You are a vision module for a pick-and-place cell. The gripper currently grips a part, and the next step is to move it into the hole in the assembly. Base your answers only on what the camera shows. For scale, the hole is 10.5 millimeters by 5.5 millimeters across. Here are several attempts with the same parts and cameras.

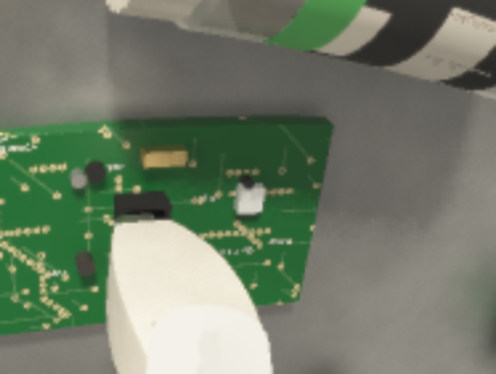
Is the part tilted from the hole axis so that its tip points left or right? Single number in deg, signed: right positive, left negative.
-0.7
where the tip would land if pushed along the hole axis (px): (132, 218)
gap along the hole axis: 1.9 mm

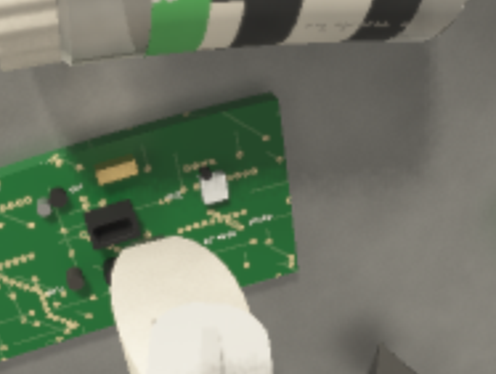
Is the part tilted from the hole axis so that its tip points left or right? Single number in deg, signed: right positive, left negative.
-1.4
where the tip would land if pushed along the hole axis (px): (140, 223)
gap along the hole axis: 11.6 mm

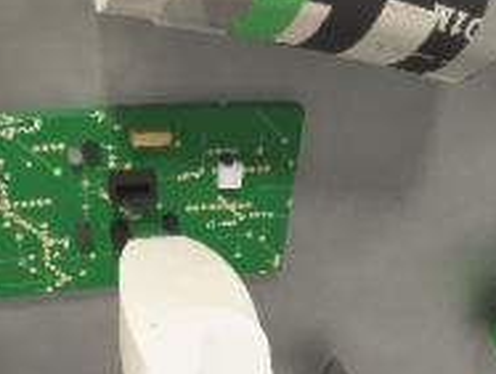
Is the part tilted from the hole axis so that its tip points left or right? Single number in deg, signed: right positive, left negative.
0.0
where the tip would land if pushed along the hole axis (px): (134, 193)
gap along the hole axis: 26.6 mm

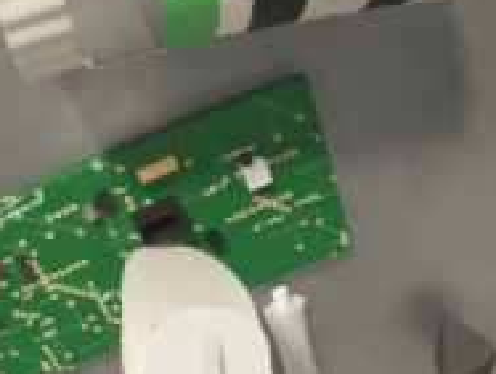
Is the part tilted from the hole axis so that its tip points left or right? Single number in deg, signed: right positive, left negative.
0.3
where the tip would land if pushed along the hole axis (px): (150, 233)
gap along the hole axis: 10.6 mm

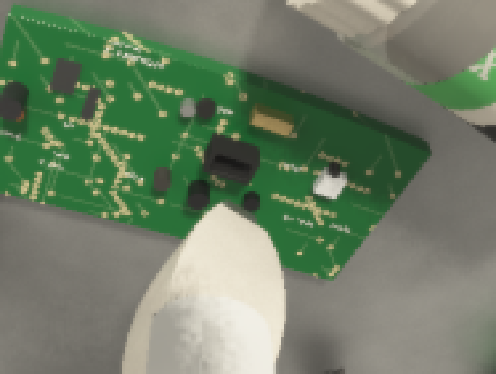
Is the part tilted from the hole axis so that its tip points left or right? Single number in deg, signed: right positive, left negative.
10.5
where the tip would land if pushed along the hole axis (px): (236, 169)
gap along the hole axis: 17.6 mm

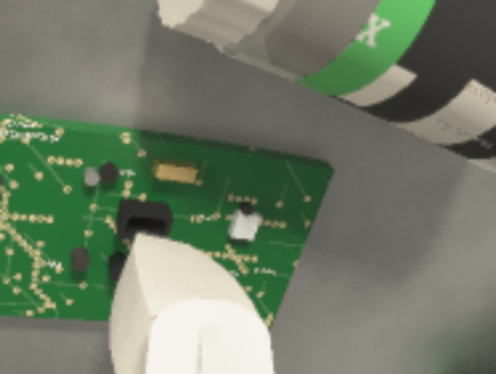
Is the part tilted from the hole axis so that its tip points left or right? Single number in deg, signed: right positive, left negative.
0.0
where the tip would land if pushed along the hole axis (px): (146, 227)
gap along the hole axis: 7.4 mm

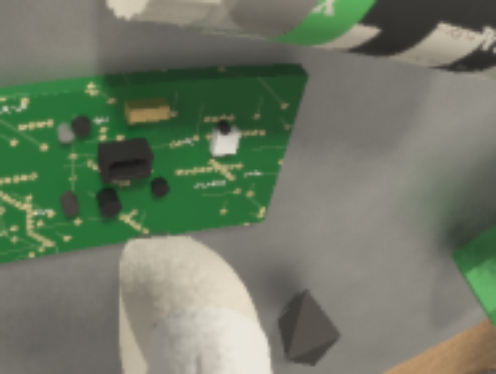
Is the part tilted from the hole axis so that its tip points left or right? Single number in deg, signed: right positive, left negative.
1.2
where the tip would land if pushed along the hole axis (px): (129, 185)
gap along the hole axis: 21.5 mm

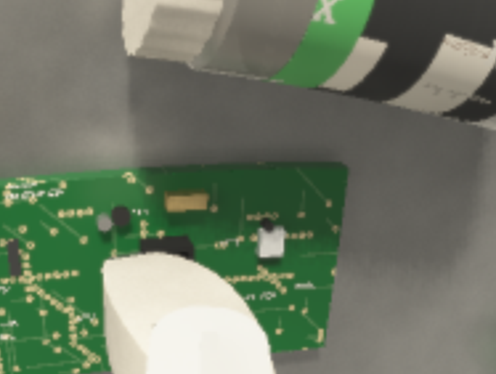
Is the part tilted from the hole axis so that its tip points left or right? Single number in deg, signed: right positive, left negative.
-8.1
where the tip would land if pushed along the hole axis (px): (123, 261)
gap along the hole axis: 0.9 mm
